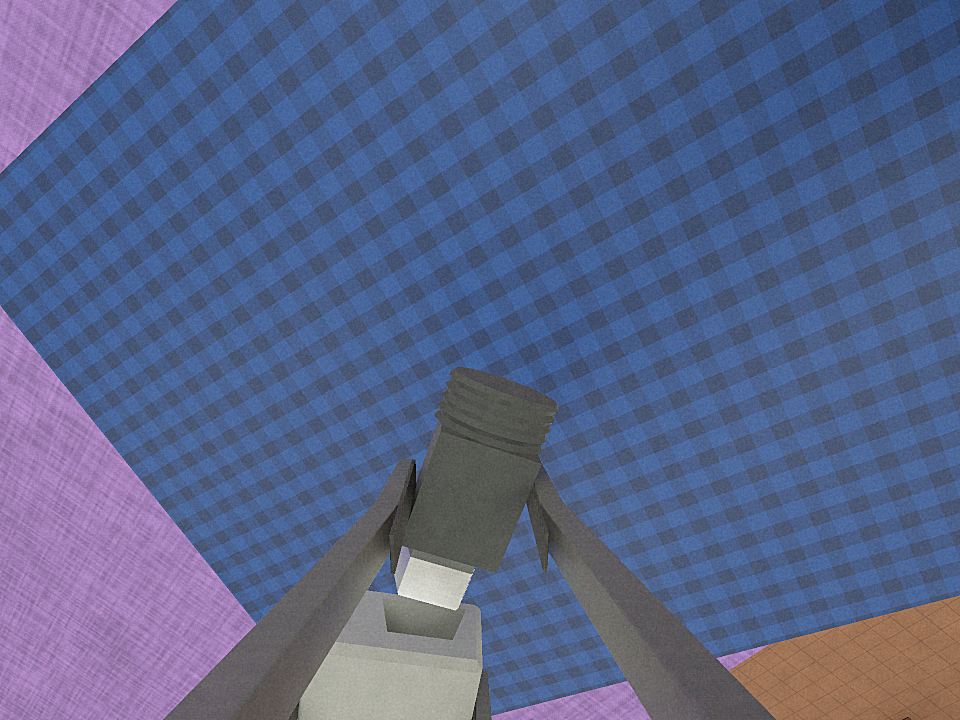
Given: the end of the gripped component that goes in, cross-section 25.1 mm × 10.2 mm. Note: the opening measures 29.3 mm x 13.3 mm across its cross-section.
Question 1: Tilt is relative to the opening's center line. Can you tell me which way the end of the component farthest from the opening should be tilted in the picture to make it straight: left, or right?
Left

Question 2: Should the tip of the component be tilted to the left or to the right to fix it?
The tip should be tilted to the right.

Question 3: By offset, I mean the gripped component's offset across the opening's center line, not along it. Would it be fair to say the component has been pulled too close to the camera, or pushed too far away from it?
pulled

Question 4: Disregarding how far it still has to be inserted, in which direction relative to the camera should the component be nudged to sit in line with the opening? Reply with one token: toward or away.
away

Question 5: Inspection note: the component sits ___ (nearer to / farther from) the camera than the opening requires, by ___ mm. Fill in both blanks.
Nearer to, 7 mm
